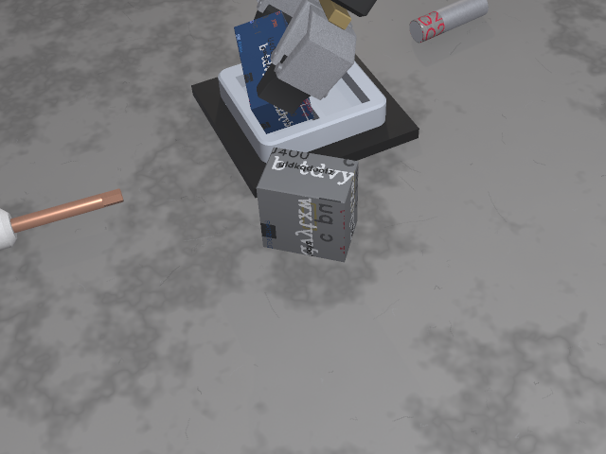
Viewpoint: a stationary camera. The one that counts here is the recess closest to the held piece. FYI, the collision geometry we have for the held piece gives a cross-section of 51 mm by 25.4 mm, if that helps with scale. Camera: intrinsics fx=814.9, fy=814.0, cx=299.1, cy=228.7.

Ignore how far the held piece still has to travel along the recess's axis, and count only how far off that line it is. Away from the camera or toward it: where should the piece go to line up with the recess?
Away from it

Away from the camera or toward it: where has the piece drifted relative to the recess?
Toward it

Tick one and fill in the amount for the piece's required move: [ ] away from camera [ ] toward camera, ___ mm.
Away from camera, 8.7 mm

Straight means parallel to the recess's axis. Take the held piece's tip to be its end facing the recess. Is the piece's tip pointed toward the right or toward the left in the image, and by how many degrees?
Toward the right, 14°

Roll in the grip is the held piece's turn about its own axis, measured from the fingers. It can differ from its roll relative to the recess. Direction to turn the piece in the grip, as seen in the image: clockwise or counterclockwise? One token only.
counterclockwise

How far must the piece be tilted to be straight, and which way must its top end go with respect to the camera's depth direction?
16 degrees, top end away from the camera

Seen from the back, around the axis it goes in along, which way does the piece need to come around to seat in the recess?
Counterclockwise

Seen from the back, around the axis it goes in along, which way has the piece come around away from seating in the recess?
Clockwise

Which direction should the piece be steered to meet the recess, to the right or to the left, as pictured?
It should be steered to the left.

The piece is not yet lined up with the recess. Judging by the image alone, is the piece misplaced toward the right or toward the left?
Toward the right
